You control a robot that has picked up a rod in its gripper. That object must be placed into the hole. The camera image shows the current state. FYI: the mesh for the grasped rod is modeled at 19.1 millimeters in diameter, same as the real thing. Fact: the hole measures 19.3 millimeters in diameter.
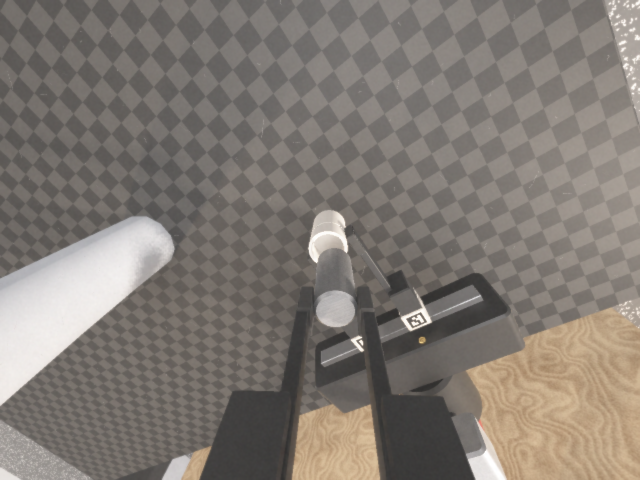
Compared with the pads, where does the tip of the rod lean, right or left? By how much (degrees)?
1° left
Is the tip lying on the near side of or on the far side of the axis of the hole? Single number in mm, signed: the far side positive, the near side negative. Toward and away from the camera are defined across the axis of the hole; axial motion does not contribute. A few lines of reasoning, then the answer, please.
Tip at [334, 262], hole at [328, 249]
Gap along the axis ≈ 10.7 mm
Pushed straight in, it lands at [334, 253]
Its miss has a component of 4.2 px to the far side
Scale that way ≈ 1.49 px/mm
Offset = 4.2 / 1.49 = 2.8 mm
=> 2.8
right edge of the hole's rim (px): [344, 249]
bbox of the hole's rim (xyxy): [312, 234, 344, 263]
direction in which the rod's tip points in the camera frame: [0.03, -0.40, 0.92]
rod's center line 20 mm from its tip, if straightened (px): [334, 280]
